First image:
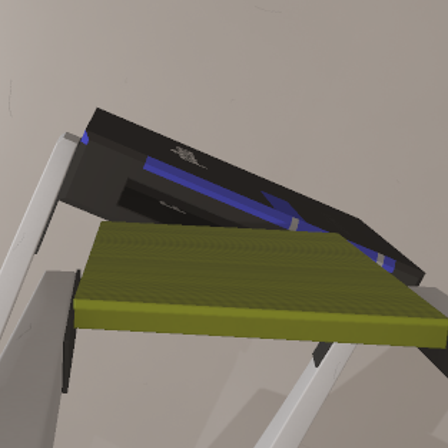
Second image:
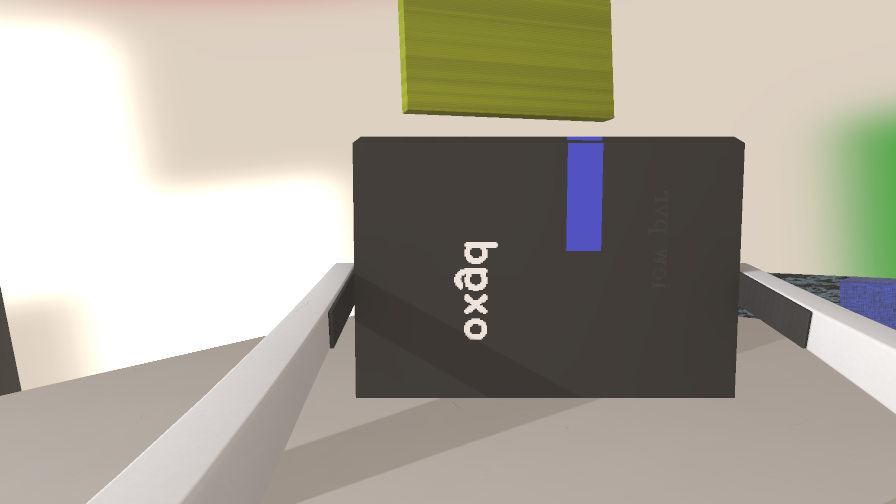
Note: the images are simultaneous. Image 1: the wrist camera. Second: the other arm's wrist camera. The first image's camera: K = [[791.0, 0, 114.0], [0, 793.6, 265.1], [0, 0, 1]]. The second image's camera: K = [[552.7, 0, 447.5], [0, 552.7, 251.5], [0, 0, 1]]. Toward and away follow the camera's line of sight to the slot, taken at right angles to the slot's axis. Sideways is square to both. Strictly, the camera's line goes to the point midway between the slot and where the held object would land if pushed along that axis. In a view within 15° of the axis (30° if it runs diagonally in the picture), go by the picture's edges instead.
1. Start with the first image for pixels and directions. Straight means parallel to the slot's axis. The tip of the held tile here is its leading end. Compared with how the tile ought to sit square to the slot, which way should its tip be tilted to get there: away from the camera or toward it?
Toward it
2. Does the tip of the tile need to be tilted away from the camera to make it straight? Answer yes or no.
no
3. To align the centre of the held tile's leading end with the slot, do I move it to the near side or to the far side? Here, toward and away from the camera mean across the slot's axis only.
Far side
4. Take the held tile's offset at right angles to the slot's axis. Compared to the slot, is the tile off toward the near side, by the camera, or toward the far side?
Toward the near side, 3.3 mm.
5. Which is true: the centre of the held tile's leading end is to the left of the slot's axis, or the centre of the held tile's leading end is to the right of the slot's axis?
Left
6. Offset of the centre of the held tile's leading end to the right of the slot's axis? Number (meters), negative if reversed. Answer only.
-0.0030
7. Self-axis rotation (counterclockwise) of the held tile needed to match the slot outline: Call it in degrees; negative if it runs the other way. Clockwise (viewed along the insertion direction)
-20.1
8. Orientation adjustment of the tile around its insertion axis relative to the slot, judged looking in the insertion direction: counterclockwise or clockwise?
clockwise
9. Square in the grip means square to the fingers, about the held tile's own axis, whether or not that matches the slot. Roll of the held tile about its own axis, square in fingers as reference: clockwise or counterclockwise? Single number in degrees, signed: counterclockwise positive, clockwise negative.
-0.1
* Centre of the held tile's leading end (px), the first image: [218, 236]
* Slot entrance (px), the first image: [232, 237]
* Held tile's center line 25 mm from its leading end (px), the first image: [228, 258]
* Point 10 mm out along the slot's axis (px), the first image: [237, 248]
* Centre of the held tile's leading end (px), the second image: [514, 116]
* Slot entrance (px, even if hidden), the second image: [532, 140]
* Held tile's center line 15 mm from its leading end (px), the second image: [511, 54]
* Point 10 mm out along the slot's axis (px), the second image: [532, 98]
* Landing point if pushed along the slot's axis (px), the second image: [513, 140]
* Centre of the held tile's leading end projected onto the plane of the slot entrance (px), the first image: [215, 230]
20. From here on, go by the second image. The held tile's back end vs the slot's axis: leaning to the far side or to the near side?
Far side
